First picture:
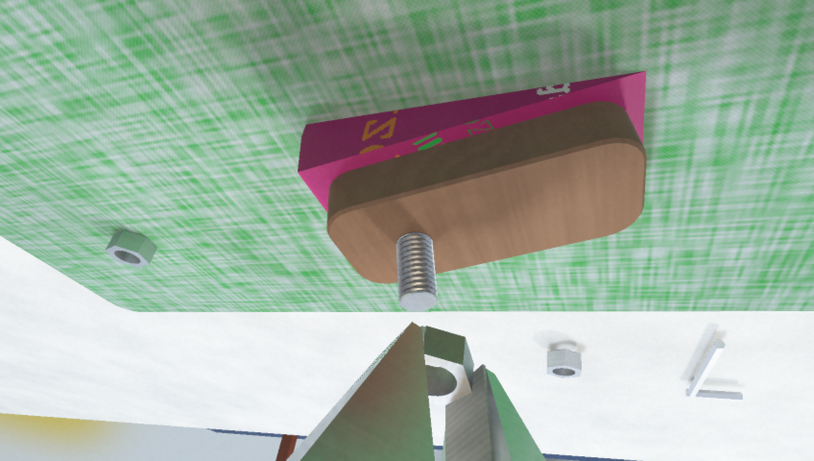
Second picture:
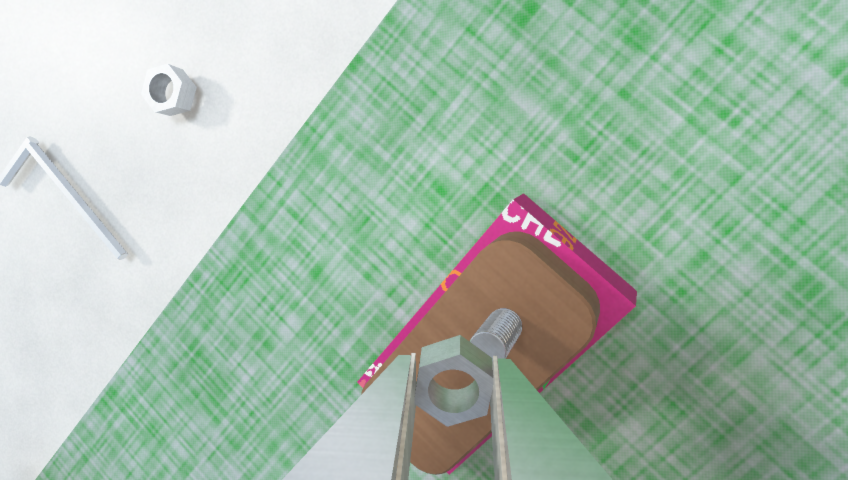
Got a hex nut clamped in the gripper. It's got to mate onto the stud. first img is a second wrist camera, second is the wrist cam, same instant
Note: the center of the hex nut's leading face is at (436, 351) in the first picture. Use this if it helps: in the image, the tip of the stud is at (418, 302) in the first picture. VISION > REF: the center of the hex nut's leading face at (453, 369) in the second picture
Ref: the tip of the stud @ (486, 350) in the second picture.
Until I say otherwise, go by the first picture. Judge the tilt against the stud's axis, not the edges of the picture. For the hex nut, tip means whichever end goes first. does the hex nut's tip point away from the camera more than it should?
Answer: yes

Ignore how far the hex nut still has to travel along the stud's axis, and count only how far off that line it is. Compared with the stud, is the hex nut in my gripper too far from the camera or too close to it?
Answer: It's too far from the camera.

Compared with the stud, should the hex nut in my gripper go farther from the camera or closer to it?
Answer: It should go closer to the camera.

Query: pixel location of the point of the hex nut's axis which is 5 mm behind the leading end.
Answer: (433, 372)

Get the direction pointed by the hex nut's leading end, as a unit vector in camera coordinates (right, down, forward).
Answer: [0.16, -0.58, 0.79]

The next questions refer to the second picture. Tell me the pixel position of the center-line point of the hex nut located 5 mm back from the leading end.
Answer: (453, 385)

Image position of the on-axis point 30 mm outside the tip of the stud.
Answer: (429, 431)

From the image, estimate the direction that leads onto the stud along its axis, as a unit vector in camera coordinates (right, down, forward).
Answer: [0.39, -0.21, 0.90]

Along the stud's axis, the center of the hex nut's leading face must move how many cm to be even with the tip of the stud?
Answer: 0.98 cm

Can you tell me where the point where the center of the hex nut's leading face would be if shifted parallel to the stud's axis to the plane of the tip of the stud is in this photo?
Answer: (470, 348)

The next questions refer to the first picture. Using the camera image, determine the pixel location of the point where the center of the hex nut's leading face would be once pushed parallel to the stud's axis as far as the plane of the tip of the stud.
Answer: (432, 306)

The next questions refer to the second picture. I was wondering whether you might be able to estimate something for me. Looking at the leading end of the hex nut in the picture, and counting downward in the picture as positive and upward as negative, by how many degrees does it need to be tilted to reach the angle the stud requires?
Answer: +7°

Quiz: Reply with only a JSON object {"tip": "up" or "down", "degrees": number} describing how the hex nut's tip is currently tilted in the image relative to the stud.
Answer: {"tip": "up", "degrees": 7}
